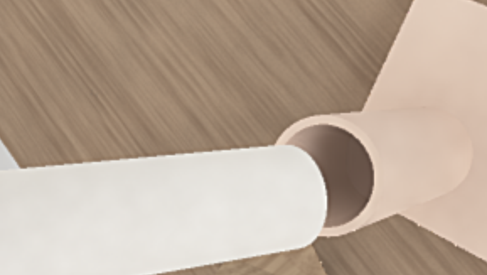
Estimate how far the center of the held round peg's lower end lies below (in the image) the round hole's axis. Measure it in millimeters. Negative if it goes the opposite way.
2
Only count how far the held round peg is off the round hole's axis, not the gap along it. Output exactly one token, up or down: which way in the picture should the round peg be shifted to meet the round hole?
up
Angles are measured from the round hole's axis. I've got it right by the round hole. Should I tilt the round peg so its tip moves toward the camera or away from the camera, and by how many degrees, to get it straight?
Tip away from the camera, 23.0°
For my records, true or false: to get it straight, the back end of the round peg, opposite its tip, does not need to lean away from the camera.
True
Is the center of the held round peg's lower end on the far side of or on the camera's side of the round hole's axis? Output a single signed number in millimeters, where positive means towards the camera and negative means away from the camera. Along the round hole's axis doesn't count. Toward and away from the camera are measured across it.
8
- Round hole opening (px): [323, 176]
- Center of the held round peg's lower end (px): [289, 196]
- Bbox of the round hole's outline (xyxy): [275, 124, 374, 227]
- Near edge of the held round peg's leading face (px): [324, 186]
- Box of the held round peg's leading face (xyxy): [254, 145, 326, 248]
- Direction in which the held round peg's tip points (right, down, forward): [0.83, -0.06, 0.55]
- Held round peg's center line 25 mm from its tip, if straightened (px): [220, 214]
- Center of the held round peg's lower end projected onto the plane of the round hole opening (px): [360, 177]
